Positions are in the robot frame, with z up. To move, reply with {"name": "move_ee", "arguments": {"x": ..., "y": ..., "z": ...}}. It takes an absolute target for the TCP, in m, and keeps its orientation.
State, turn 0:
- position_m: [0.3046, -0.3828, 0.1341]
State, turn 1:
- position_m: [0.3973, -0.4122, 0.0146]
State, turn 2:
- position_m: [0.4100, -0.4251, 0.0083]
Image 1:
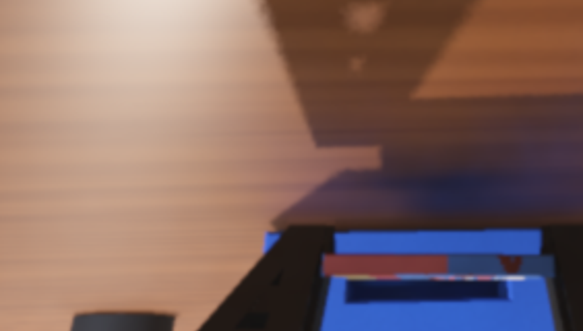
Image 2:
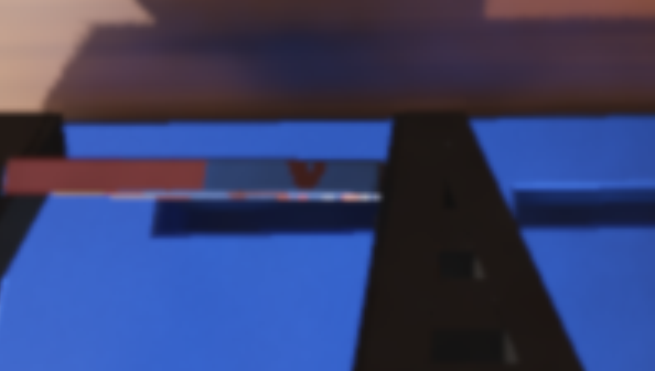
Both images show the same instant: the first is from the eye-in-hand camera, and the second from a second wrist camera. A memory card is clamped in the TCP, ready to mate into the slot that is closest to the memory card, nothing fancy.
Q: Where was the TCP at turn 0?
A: [0.3046, -0.3828, 0.1341]
